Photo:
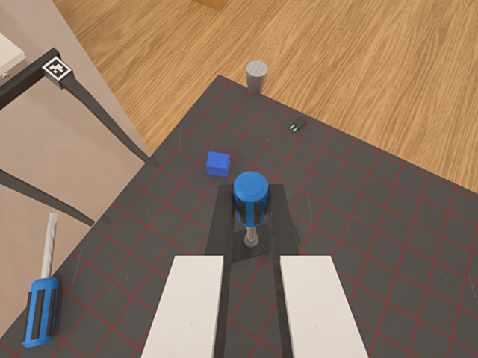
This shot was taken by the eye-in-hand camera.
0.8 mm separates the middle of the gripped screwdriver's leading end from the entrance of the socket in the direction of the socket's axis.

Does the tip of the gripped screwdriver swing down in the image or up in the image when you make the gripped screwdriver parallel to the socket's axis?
Up

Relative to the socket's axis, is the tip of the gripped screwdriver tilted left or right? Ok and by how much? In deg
Right, 3°

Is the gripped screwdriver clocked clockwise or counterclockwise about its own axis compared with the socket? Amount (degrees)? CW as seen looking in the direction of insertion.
Hard to tell from this view: probably between 22° clockwise and 8° counterclockwise. A closer look or another angle would help.
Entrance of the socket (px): [251, 238]
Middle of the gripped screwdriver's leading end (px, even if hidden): [251, 238]
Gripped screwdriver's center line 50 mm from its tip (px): [251, 222]
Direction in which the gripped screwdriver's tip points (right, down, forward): [0.05, 0.48, 0.88]
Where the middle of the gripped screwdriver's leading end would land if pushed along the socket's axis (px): [251, 238]
